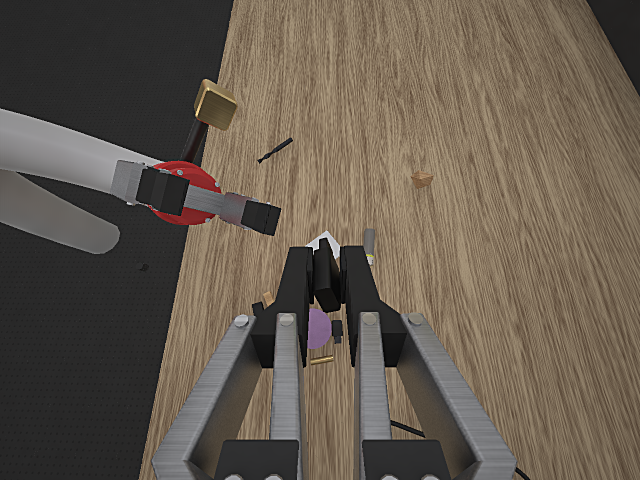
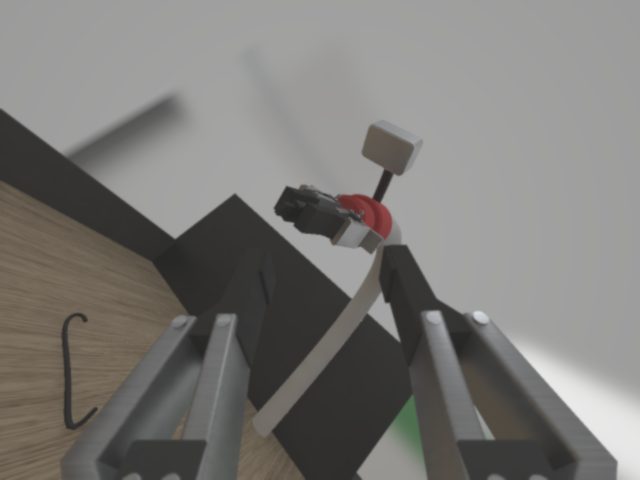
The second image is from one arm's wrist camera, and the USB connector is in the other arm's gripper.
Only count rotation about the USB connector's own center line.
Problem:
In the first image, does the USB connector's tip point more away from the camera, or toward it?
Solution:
Away

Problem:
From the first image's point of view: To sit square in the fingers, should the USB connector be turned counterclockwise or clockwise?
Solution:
Clockwise

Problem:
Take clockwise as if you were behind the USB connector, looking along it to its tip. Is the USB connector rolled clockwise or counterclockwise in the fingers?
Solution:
Counterclockwise

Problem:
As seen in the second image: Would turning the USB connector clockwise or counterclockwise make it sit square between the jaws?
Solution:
Counterclockwise
